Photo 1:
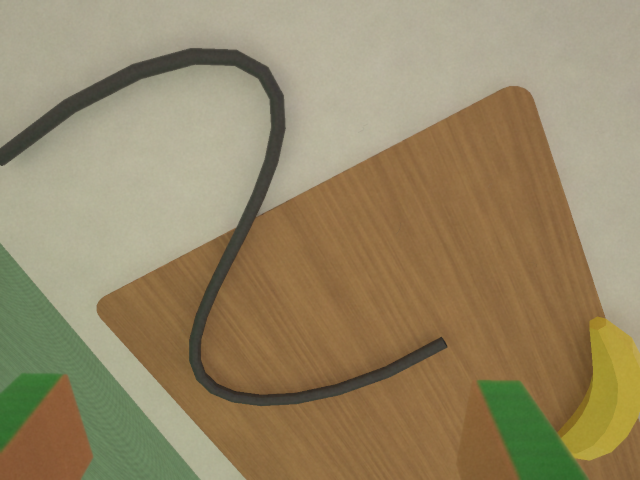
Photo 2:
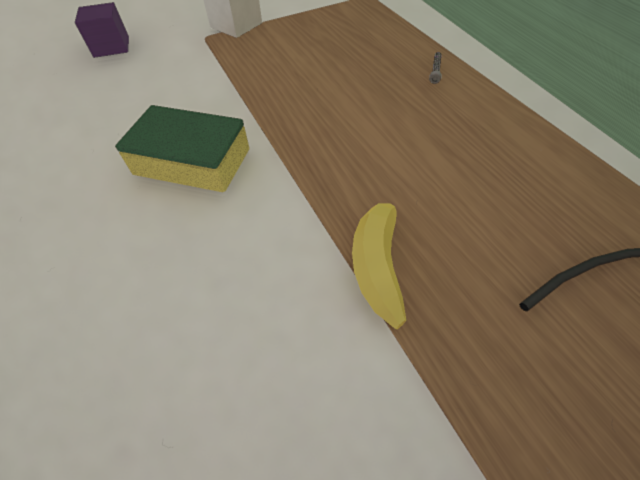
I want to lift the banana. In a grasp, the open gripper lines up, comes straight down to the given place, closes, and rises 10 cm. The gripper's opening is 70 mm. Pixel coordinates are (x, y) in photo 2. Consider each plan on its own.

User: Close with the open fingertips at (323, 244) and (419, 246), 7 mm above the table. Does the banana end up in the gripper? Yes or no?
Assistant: Yes

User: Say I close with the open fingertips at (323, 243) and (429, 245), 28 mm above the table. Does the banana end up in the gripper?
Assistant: No.

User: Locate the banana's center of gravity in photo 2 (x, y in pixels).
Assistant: (377, 254)

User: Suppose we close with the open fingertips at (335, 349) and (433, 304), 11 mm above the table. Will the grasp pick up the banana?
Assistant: No.

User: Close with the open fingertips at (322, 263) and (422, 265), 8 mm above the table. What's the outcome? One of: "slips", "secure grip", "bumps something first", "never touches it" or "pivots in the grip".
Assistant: secure grip

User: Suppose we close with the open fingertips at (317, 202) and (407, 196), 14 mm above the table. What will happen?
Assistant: It slips out of the fingers as they lift.
